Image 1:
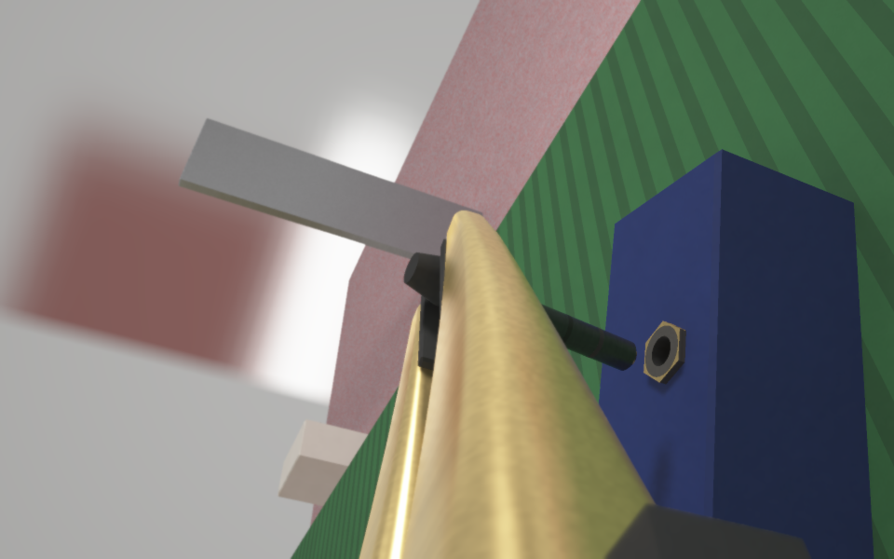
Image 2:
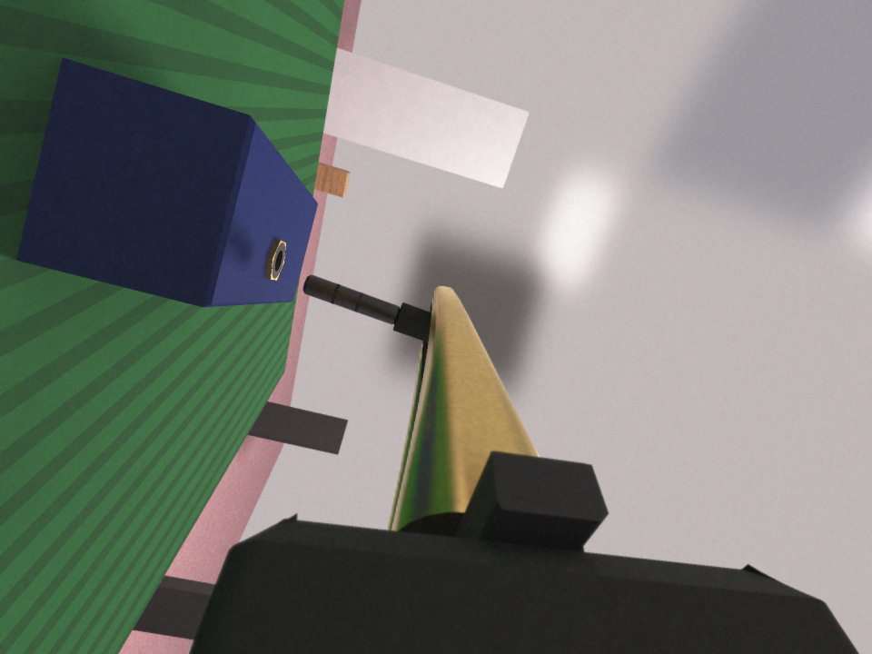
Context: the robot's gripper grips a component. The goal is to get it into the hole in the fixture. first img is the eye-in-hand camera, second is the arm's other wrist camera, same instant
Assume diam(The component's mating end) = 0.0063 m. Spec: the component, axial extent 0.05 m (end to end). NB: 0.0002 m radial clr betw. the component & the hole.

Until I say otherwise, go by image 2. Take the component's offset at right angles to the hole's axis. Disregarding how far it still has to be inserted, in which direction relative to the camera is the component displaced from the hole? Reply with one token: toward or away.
toward

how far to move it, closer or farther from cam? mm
farther, 5 mm

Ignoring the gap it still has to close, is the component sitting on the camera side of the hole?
Yes

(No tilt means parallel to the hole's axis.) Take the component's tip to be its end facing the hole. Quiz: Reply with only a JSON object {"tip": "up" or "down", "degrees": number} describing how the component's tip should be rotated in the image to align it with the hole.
{"tip": "down", "degrees": 5}

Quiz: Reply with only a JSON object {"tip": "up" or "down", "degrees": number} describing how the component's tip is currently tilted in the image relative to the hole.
{"tip": "up", "degrees": 5}

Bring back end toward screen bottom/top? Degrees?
Toward screen top, 5°

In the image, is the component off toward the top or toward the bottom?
Bottom

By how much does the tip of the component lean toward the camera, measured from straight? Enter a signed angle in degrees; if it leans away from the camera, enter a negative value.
3°
